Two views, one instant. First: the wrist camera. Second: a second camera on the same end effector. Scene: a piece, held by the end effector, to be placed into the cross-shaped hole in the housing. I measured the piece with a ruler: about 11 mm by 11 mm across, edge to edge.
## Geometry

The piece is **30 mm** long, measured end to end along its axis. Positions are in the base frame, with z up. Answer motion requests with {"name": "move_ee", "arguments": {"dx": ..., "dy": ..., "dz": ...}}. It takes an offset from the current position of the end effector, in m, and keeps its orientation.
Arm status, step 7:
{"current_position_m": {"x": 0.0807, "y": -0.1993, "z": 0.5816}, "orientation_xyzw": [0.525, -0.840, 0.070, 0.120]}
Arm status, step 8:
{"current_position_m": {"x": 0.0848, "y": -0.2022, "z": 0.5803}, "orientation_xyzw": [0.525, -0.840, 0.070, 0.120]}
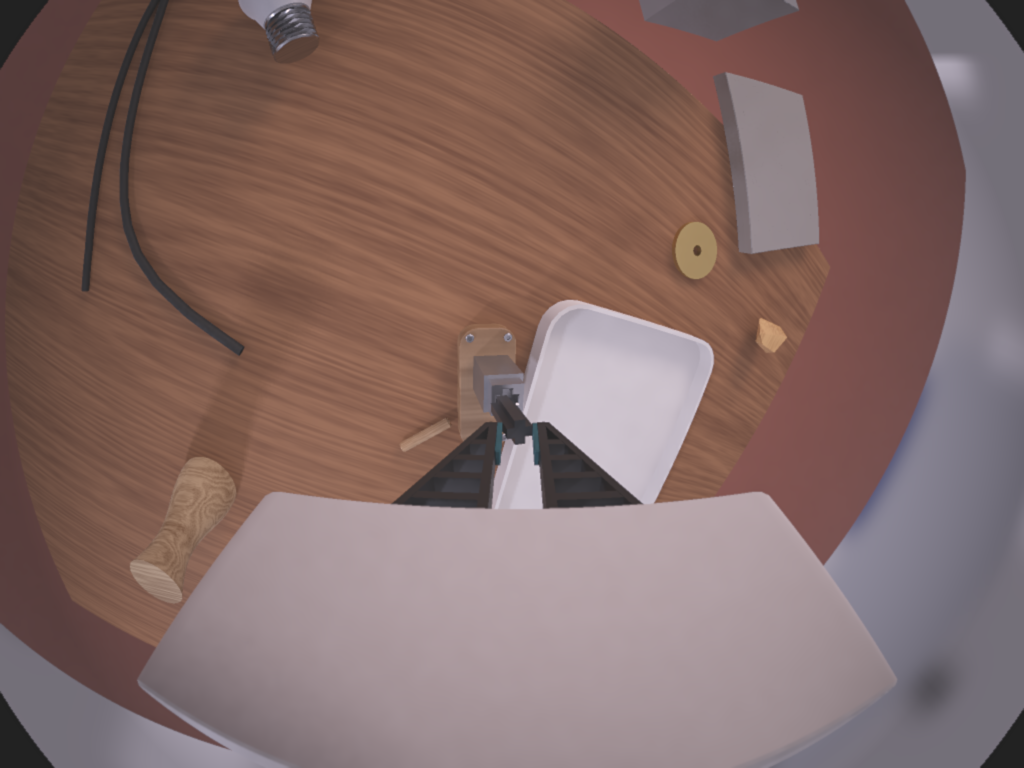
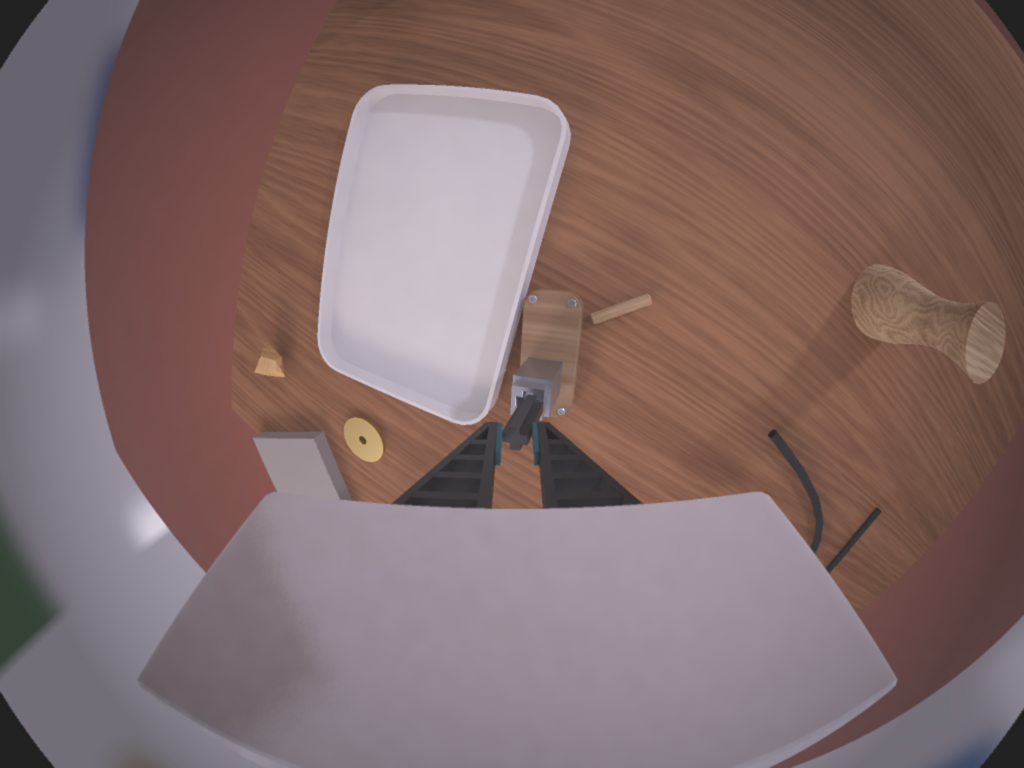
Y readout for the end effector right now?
-0.2022
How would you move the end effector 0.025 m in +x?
{"name": "move_ee", "arguments": {"dx": 0.0250, "dy": 0.0000, "dz": 0.0000}}
